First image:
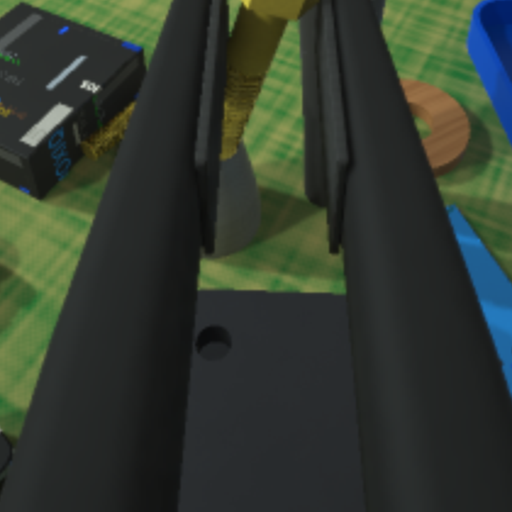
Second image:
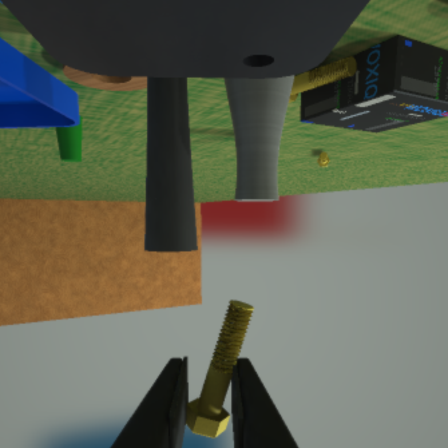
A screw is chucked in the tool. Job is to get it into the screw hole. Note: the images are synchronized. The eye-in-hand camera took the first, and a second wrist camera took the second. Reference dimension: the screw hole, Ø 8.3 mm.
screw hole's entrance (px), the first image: x=213, y=342
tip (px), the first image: x=215, y=143
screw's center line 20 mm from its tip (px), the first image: x=245, y=62
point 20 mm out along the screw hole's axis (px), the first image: x=209, y=294
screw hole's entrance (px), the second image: x=258, y=60
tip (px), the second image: x=242, y=304
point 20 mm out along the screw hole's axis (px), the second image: x=256, y=142
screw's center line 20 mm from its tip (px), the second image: x=222, y=364
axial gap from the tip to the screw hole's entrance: 65.2 mm
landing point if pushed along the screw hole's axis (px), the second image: x=245, y=63
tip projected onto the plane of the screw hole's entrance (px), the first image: x=228, y=336
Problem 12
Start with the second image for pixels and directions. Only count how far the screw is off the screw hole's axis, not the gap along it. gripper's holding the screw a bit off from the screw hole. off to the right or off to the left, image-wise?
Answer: to the left
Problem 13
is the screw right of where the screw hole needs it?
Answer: no
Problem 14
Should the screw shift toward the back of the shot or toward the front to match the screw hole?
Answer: Toward the front
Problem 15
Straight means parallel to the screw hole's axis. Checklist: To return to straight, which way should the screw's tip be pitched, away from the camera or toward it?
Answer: The tip should be pitched 2° toward the camera.
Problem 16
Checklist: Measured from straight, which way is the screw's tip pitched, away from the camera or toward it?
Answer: The tip is pitched 2° away from the camera.
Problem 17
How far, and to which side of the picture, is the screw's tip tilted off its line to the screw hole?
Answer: 17° to the right
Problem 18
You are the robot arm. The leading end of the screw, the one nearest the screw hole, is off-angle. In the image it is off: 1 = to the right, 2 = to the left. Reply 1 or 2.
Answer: 1
